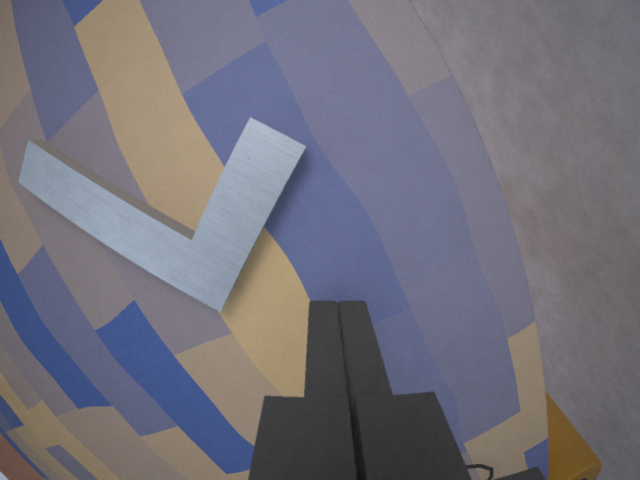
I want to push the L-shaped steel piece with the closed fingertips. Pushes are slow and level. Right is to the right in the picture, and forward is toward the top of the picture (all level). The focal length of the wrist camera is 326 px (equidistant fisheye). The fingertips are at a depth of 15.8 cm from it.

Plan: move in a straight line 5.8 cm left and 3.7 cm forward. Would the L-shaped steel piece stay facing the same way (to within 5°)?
Yes.
